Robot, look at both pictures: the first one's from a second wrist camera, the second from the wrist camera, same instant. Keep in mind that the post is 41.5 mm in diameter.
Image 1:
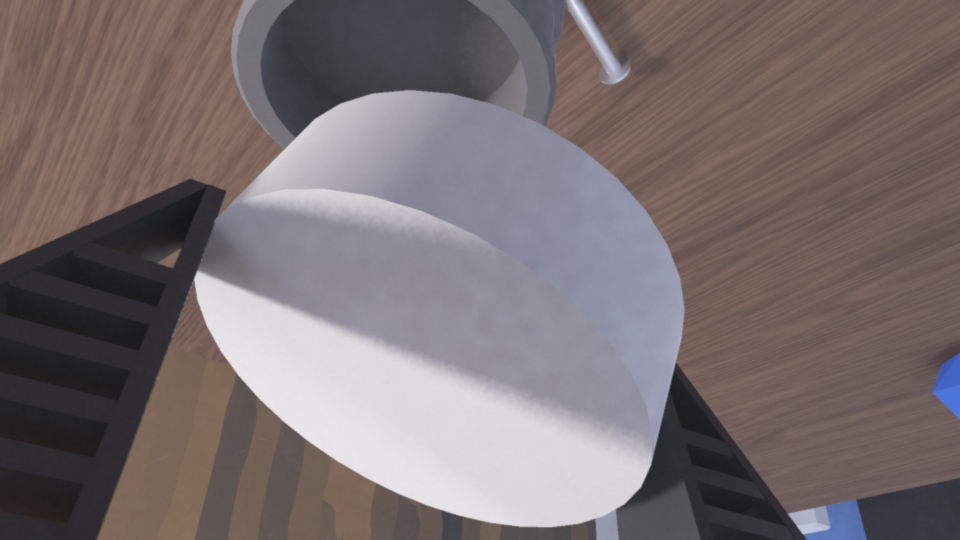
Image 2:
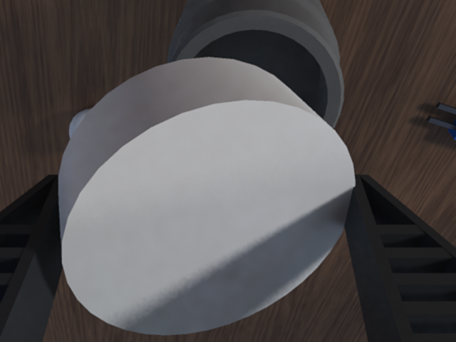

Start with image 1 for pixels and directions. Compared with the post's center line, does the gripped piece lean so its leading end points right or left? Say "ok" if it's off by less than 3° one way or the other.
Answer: Right
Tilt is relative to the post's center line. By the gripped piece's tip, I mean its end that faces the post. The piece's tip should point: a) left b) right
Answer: a
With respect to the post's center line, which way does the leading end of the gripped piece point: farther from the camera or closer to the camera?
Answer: Farther
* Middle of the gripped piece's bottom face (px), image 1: [466, 281]
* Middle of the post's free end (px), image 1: [395, 94]
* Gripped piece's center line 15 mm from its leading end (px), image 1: [408, 385]
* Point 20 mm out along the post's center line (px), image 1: [377, 215]
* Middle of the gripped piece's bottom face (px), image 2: [195, 180]
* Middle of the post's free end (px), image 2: [252, 103]
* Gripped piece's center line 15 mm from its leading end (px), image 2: [222, 236]
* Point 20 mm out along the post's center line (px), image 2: [253, 152]
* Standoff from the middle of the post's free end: 27 mm
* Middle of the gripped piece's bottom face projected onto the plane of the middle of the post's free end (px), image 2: [207, 111]
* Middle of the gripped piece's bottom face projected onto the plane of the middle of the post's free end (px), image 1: [475, 113]
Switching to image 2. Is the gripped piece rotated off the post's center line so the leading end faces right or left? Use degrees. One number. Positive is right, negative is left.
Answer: -22
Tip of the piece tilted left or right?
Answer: Left
